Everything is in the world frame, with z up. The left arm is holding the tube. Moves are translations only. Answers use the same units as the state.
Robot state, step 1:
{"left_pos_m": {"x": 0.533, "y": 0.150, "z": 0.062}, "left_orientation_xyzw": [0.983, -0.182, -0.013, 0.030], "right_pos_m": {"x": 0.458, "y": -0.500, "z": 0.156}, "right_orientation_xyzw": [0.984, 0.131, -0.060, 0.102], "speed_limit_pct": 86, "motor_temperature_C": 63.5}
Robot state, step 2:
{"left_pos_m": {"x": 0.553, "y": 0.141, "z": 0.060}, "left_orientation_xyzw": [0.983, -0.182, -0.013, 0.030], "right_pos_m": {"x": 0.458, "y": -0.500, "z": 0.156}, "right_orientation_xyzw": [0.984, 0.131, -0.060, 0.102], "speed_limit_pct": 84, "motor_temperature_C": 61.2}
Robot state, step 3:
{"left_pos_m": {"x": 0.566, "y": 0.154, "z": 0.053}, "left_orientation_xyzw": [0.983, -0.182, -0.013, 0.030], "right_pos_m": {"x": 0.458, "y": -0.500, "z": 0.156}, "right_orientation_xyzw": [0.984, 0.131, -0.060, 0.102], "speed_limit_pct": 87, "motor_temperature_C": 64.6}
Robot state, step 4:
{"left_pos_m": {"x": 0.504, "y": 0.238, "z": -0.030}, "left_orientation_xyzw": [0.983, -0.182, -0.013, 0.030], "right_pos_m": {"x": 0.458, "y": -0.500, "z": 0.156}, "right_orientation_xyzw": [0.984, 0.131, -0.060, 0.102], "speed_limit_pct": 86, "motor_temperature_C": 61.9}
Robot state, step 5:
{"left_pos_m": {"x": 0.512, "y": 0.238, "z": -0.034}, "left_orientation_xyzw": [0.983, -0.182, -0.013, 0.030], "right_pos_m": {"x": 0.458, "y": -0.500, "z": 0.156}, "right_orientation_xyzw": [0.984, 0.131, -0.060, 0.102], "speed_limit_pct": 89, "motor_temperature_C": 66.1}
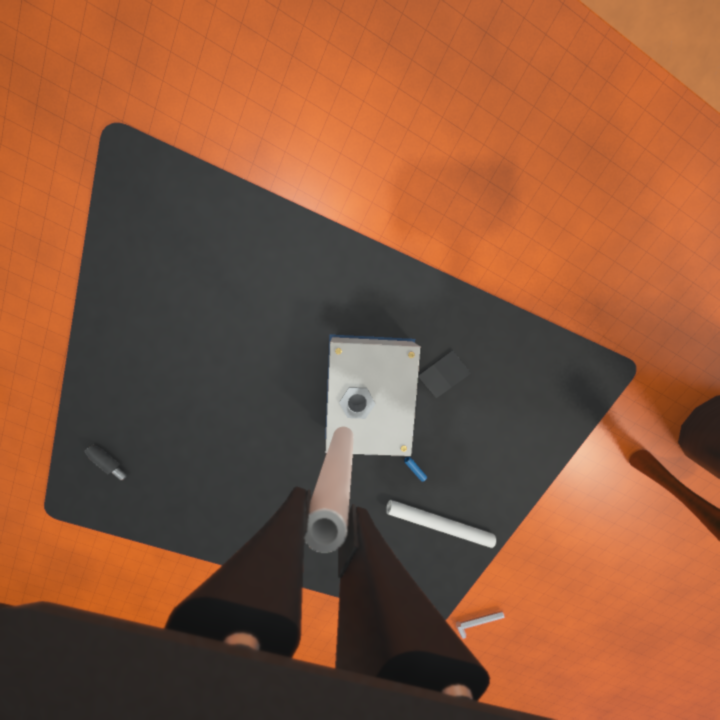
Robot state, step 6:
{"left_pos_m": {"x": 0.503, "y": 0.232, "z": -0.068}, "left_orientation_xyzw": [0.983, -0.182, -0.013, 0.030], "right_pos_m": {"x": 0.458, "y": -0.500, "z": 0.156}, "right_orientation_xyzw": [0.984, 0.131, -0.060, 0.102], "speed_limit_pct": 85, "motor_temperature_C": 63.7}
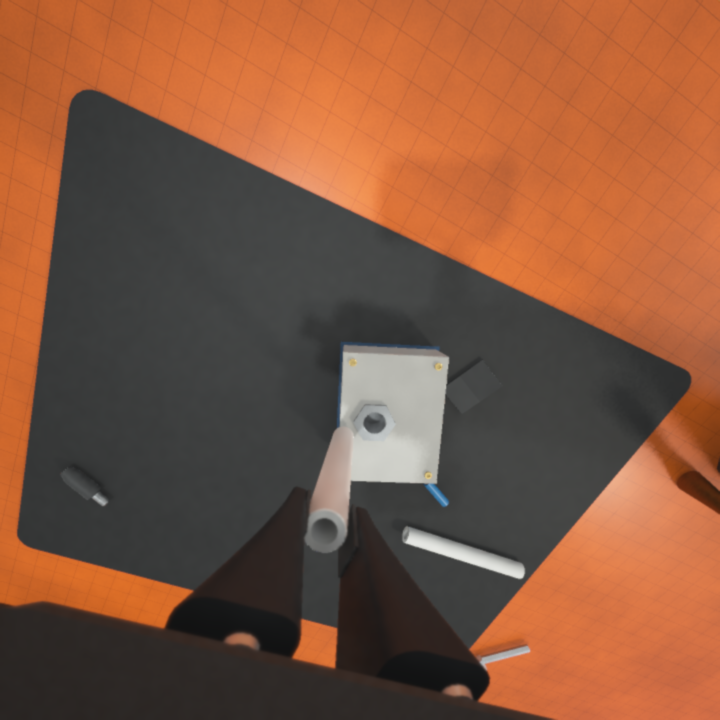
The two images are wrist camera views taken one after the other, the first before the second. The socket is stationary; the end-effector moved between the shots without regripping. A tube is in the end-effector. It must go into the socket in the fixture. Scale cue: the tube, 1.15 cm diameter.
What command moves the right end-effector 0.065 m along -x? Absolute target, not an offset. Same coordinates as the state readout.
{"x": 0.393, "y": -0.500, "z": 0.156}
